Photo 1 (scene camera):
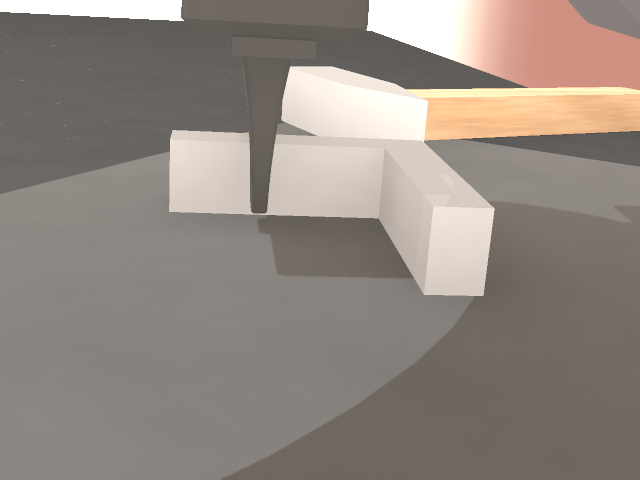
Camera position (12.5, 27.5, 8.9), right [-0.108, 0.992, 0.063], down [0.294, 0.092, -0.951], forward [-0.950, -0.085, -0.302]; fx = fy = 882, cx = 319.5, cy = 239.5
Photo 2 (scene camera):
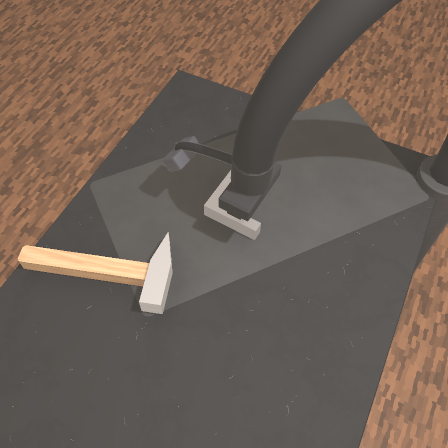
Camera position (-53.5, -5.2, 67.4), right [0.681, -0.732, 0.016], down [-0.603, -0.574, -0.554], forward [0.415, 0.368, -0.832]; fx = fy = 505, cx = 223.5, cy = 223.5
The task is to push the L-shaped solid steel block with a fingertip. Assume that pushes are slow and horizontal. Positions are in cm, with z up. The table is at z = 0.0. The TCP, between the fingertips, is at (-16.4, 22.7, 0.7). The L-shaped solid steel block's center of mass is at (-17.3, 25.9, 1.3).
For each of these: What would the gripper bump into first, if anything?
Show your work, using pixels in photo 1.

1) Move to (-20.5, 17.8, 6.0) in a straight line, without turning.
Path of the gripper's tip: (258, 207) to (153, 30)
Height above the table: 0.7 cm to 6.0 cm
After 0.4 cm, a finger hits the L-shaped solid steel block at (248, 142).
Answer: The L-shaped solid steel block
